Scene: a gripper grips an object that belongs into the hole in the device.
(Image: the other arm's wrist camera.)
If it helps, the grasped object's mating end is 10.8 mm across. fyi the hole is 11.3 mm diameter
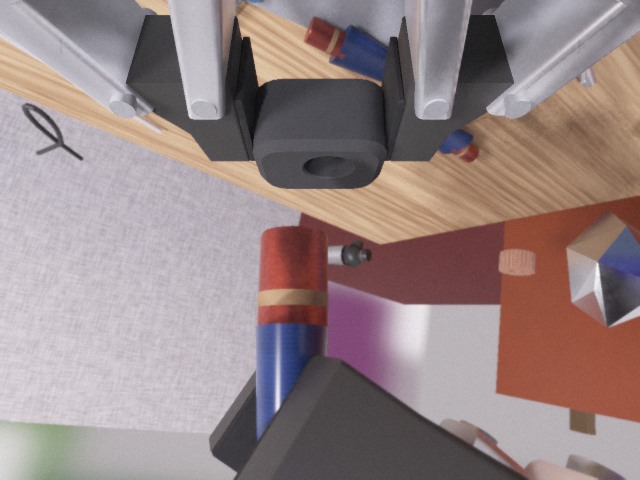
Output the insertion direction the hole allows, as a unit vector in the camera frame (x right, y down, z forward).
[0.00, -0.97, 0.26]
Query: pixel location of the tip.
[294, 235]
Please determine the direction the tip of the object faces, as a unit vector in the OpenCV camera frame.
[0.00, -0.96, 0.27]
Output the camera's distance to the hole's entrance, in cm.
9.0 cm
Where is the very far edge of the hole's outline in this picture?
[327, 178]
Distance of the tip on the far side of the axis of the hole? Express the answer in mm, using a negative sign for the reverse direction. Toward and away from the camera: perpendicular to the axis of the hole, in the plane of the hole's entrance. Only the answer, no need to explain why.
-21.3
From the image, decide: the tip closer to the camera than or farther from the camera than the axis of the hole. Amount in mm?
Closer, 21.3 mm
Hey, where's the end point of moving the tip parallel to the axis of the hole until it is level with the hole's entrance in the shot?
[296, 115]
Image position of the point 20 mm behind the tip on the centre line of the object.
[292, 364]
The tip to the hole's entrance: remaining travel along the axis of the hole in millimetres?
21.9 mm
